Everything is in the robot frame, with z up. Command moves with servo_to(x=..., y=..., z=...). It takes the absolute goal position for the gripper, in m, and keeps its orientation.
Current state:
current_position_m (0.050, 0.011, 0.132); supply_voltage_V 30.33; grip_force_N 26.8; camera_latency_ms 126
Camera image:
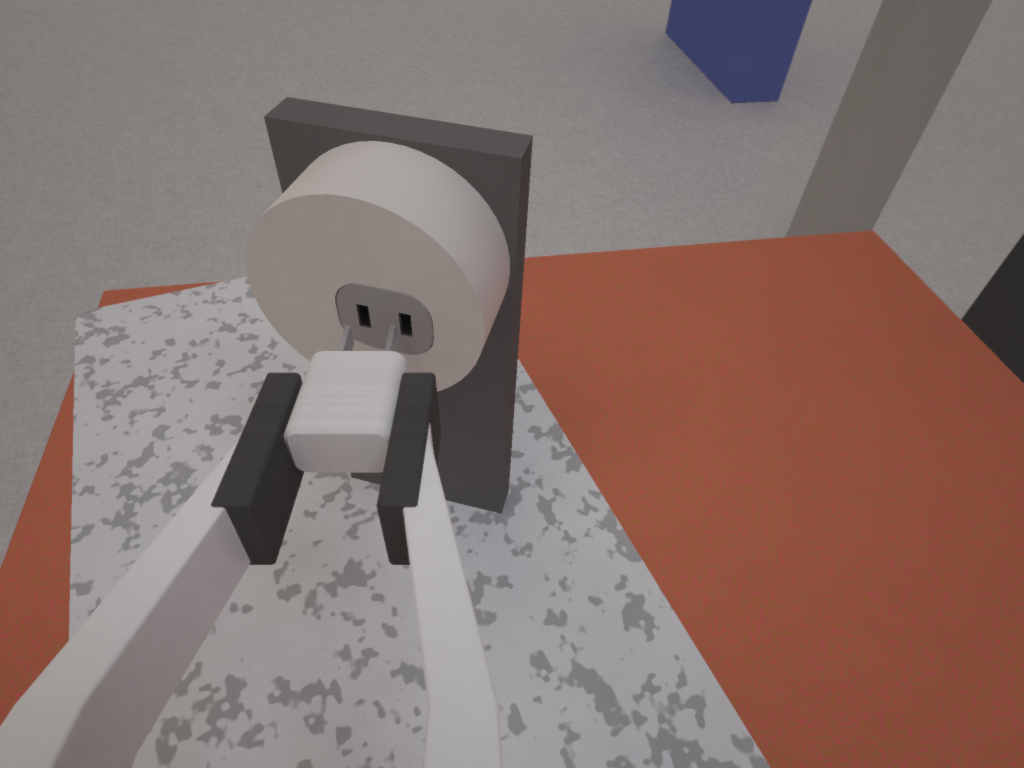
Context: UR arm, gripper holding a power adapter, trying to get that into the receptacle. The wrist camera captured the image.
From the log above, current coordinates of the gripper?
(0.050, 0.011, 0.132)
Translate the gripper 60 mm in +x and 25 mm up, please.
servo_to(x=0.110, y=0.011, z=0.157)
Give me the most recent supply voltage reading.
30.33 V
